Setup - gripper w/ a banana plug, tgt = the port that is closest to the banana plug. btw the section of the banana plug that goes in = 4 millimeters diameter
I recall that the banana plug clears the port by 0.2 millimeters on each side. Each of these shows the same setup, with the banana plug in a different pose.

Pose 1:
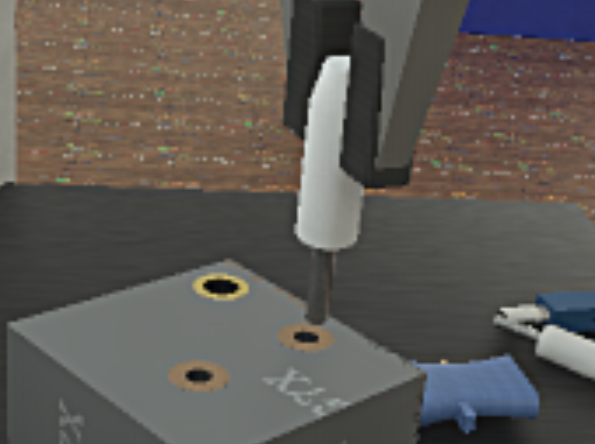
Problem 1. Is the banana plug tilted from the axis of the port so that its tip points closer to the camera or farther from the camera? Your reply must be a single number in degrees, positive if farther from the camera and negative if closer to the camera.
7
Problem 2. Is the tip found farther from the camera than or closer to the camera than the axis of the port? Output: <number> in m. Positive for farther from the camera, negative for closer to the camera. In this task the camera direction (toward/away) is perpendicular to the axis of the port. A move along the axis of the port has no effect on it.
0.0017
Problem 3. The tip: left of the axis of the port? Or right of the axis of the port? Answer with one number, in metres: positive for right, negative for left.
0.0015
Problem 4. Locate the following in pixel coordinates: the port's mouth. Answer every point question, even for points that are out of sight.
[305, 337]
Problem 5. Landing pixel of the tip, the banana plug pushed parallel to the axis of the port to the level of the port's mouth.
[314, 333]
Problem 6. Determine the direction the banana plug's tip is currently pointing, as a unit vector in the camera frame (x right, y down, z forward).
[-0.13, 0.85, 0.51]

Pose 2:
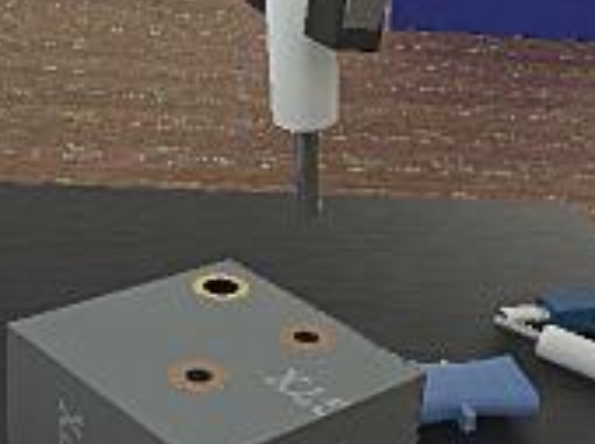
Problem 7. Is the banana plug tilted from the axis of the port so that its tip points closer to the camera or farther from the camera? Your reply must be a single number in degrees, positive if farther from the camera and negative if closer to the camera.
10
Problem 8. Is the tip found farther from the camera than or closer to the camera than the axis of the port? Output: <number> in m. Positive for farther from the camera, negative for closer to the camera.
-0.0008
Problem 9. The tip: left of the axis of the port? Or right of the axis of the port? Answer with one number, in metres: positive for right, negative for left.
-0.0015
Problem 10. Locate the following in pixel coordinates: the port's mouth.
[305, 337]
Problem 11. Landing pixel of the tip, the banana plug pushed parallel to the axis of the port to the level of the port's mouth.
[297, 338]
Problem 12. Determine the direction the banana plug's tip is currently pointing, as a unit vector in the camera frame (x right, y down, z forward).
[0.00, 0.83, 0.56]

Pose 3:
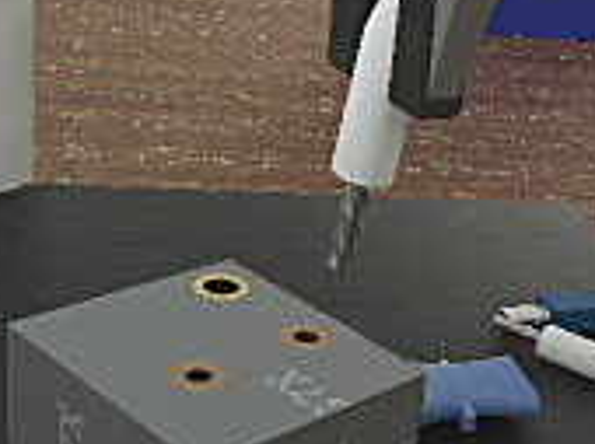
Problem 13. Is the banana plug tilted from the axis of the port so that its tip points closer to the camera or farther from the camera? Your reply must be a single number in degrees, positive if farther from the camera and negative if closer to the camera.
1
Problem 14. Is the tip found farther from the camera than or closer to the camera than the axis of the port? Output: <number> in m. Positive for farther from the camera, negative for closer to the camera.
-0.0010
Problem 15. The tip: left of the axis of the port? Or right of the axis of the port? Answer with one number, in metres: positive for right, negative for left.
0.0043
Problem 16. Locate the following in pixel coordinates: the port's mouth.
[305, 337]
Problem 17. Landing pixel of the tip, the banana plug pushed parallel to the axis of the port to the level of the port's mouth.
[330, 342]
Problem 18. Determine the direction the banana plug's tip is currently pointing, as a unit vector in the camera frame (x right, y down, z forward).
[-0.24, 0.88, 0.42]

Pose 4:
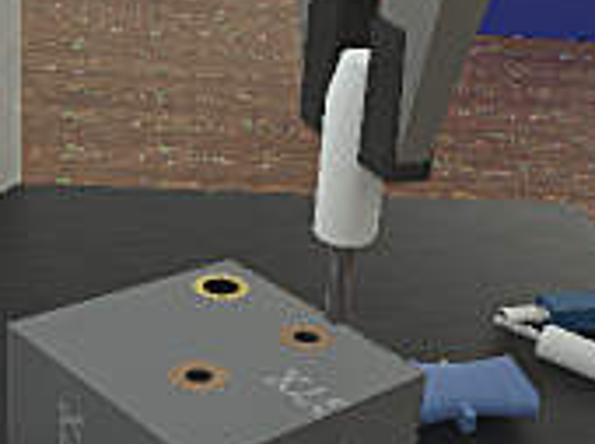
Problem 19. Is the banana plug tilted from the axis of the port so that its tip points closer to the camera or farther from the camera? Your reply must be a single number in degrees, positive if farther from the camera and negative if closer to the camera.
6
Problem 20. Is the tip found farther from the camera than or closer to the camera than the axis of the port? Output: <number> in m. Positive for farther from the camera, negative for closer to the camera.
-0.0017
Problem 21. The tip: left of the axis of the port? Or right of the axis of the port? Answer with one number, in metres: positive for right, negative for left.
0.0048
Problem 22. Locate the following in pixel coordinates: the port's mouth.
[305, 337]
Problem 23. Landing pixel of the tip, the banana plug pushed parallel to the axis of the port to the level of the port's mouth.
[332, 344]
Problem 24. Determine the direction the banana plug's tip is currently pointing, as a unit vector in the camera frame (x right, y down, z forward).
[-0.11, 0.85, 0.51]
